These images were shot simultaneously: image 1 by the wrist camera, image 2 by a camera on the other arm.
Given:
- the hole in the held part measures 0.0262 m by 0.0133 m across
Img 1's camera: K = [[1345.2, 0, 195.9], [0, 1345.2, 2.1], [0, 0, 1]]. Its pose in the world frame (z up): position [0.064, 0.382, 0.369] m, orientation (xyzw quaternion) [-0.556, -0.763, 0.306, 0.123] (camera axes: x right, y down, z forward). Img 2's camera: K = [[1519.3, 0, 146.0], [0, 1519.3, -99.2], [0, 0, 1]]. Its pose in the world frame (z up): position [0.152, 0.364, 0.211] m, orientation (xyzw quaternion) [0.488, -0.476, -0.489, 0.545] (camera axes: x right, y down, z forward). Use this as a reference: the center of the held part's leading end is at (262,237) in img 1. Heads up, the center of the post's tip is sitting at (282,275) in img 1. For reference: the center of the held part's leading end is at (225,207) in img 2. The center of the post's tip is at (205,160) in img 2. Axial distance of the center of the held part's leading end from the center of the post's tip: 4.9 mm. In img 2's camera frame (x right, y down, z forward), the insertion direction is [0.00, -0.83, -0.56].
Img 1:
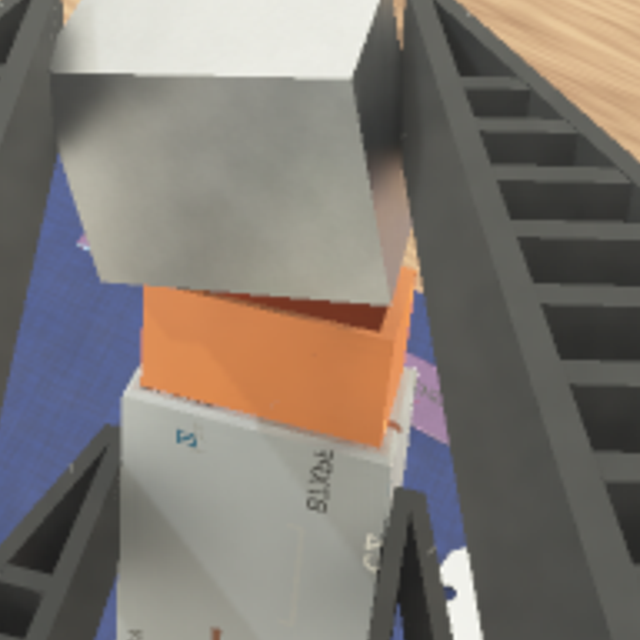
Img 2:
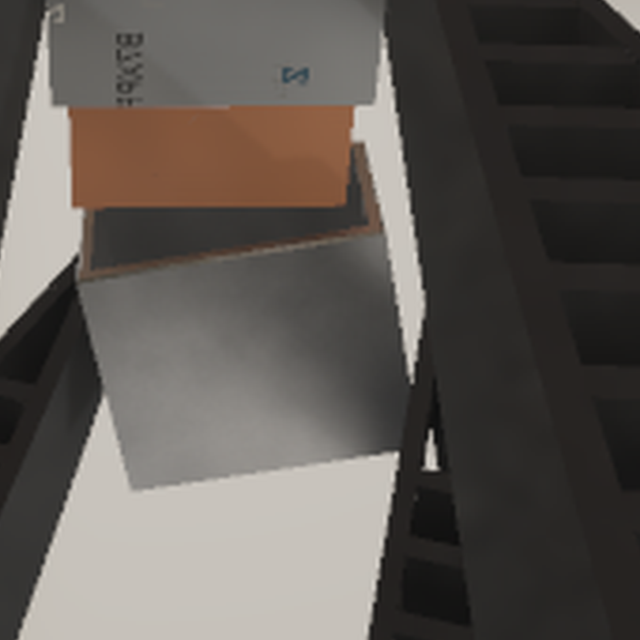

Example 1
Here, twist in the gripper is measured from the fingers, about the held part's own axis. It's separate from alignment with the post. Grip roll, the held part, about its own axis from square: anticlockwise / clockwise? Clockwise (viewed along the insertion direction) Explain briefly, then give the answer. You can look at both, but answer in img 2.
Across its leading end, its midline runs from (79,231) to (374,182)
Square in the fingers, that would run from (87,206) to (374,207)
So it's rolled about 16° clockwise
Answer: Clockwise
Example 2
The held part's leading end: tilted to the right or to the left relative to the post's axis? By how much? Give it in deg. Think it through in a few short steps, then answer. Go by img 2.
Leading end at (225,207)
20 mm back along its center line: (260,370)
If it were straight, that would be at (220,345)
The difference has a component of 40.2 px to the right
At about 9.78 px/mm, that's 40.2 / 9.78 = 4.1 mm
Its rear end leans asin(4.1 / 20) = 12° that way, so its leading end points to the left
Answer: Left, 12°
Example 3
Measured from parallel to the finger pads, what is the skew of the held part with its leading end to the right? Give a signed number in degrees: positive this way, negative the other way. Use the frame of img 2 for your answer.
-12
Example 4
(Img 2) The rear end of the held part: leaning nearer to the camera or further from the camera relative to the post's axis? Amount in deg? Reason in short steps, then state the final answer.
Leading end at (225,207)
20 mm back along its center line: (260,370)
If it were straight, that would be at (220,345)
The difference has a component of 28.0 px nearer to the camera
At about 7.87 px/mm, that's 28.0 / 7.87 = 3.6 mm
Its rear end leans asin(3.6 / 20) = 10° that way, so its leading end points further from the camera
Answer: Nearer, 10°
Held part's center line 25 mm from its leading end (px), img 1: (213,28)
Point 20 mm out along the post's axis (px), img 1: (297,100)
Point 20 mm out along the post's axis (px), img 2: (201,303)
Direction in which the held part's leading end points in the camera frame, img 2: [-0.19, -0.90, -0.38]
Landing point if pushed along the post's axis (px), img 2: (227,170)
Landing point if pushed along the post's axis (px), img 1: (259,278)
